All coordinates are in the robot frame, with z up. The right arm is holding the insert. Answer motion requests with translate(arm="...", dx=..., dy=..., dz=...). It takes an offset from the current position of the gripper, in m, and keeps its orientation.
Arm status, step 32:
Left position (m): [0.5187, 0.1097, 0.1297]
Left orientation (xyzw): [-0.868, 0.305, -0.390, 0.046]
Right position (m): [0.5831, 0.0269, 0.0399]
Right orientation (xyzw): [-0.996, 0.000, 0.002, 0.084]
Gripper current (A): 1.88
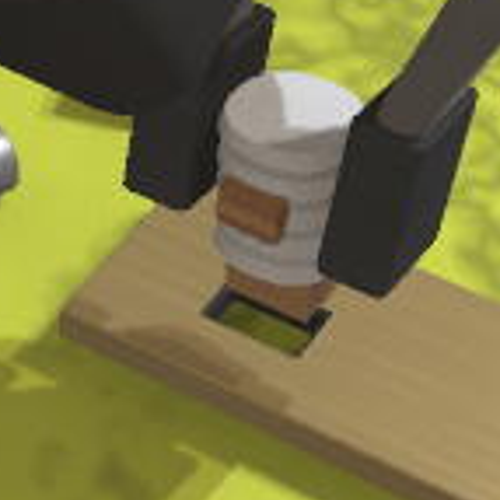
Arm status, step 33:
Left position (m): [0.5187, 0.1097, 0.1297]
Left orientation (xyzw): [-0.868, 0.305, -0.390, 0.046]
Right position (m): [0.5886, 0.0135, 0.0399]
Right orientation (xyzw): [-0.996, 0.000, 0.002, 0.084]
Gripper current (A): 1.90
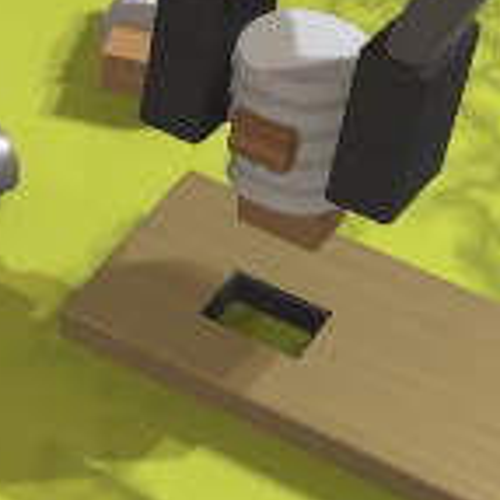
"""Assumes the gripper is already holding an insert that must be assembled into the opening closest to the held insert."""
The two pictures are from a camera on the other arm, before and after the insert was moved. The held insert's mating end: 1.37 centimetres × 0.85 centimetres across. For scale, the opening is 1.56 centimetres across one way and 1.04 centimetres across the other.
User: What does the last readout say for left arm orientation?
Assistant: [-0.868, 0.305, -0.390, 0.046]
